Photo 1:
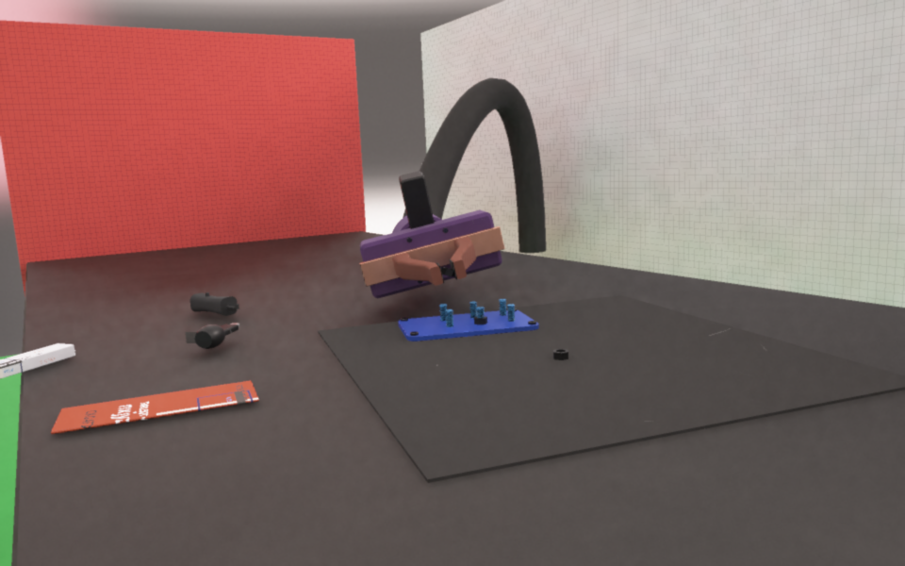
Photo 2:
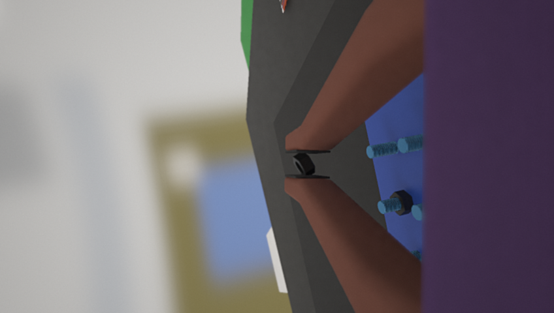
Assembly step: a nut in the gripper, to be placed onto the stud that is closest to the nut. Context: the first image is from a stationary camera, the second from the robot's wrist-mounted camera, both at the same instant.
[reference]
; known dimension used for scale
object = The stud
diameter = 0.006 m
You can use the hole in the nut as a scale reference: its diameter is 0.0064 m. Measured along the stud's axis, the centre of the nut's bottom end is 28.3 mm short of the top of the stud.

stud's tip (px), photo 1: [449, 310]
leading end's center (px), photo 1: [446, 275]
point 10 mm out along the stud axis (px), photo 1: [448, 297]
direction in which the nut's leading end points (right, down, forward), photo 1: [-0.31, 0.94, 0.12]
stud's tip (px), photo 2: [369, 152]
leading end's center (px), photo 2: [309, 161]
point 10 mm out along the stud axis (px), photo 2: [349, 156]
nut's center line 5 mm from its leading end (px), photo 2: [299, 167]
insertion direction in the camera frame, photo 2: [0.96, -0.17, 0.21]
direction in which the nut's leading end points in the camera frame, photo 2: [0.84, -0.51, 0.19]
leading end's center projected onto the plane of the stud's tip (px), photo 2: [367, 150]
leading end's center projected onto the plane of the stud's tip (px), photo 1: [448, 310]
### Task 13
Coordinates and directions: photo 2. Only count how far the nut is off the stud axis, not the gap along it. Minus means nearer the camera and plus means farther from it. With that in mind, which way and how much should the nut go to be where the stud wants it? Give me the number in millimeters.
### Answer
-1.8 mm
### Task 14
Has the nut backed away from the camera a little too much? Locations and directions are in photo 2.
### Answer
Yes
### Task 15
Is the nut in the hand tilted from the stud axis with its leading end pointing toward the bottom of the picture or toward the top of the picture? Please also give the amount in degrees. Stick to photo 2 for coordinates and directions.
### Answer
21° up
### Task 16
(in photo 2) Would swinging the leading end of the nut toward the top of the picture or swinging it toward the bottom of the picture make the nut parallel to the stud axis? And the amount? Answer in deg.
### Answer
21° down
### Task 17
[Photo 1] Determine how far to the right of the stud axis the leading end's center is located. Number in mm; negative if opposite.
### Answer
-0.6
